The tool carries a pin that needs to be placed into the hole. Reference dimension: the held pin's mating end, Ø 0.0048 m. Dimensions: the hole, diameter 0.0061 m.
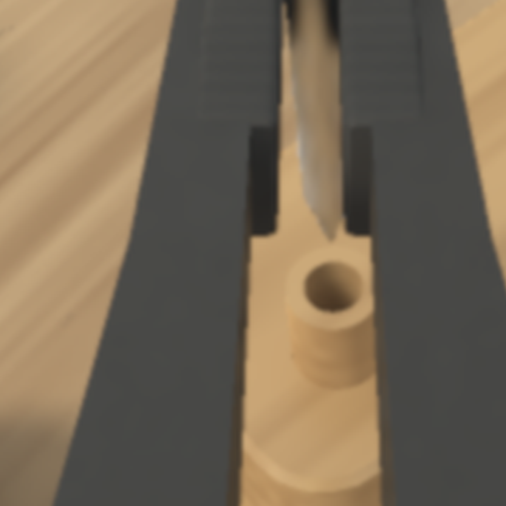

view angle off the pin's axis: 38 degrees
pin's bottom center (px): x=331, y=238
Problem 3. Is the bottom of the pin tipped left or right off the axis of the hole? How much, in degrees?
0 degrees
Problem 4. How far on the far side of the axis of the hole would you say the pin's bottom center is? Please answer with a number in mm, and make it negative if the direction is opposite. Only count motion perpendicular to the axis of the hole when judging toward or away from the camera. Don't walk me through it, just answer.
-1
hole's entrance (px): x=333, y=286
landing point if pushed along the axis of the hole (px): x=335, y=291
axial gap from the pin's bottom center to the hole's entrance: 8 mm
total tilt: 0 degrees
